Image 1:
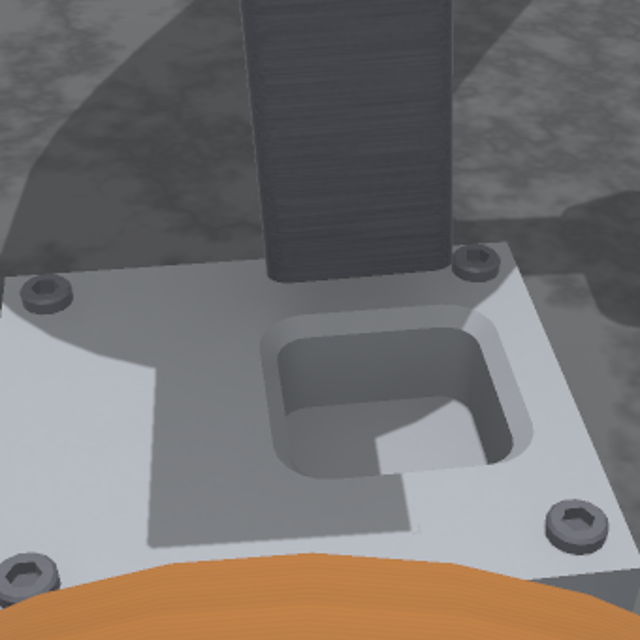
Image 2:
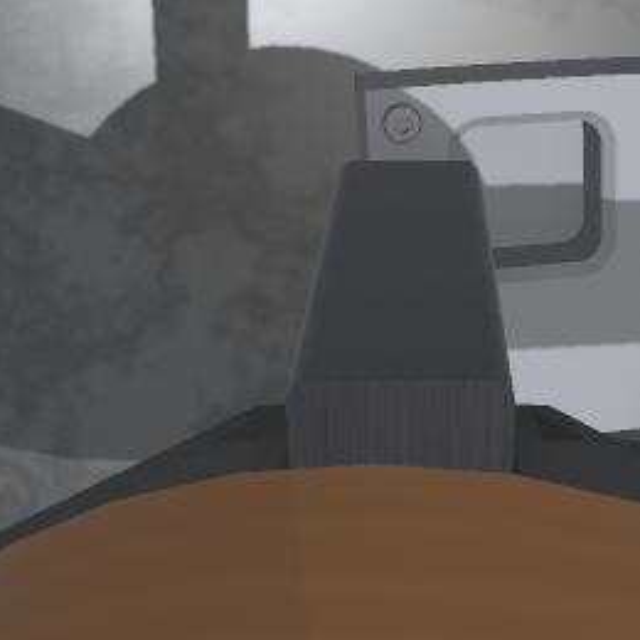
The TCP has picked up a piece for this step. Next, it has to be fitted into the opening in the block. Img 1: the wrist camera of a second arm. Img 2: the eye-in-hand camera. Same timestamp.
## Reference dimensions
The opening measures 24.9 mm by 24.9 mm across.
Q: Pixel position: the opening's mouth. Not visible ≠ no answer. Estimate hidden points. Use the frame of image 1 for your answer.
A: (391, 384)

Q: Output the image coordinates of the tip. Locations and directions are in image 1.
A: (353, 237)

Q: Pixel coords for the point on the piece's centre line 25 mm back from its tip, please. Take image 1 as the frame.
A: (342, 31)

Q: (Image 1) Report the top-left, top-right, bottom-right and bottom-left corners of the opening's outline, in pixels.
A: (273, 327), (473, 311), (523, 448), (295, 469)

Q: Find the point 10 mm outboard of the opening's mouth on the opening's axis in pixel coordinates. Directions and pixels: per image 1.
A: (394, 314)

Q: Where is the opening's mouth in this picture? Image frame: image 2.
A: (533, 198)

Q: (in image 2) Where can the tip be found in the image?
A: (409, 227)

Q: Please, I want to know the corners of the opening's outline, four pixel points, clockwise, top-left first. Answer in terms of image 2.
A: (457, 130), (605, 121), (604, 263), (463, 276)

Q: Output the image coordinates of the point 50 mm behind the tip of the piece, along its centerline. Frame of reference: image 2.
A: (404, 364)

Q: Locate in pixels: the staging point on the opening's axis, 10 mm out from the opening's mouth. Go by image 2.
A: (548, 215)

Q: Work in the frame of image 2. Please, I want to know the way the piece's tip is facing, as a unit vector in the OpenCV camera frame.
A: [0.00, -0.44, 0.90]

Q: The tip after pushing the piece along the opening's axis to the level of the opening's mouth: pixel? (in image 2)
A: (404, 217)

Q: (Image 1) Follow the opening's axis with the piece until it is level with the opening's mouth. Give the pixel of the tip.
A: (352, 275)

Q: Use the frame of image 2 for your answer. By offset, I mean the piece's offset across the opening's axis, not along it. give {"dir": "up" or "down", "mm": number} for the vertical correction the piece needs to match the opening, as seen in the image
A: {"dir": "up", "mm": 2}

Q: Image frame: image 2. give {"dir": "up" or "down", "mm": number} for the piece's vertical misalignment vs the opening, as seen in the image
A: {"dir": "down", "mm": 2}

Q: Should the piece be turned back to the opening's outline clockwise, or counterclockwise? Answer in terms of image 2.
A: counterclockwise

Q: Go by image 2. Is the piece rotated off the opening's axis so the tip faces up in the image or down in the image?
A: up

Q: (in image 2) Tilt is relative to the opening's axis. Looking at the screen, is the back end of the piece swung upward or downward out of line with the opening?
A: downward
